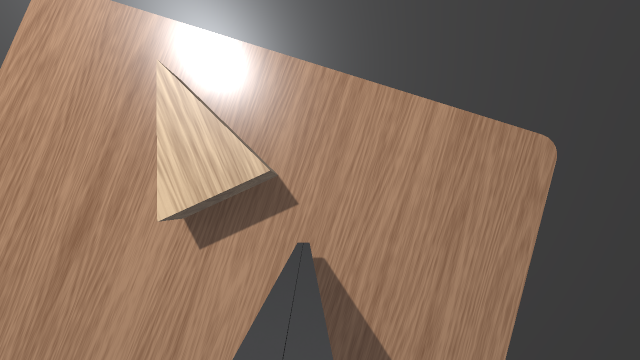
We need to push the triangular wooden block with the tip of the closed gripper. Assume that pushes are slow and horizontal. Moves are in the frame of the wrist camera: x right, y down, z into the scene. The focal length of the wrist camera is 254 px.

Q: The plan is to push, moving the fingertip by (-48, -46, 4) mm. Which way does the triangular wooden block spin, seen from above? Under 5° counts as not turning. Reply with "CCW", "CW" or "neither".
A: neither

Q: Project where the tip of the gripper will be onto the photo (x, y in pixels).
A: (219, 171)

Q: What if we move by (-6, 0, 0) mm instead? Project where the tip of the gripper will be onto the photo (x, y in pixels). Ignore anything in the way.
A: (293, 255)
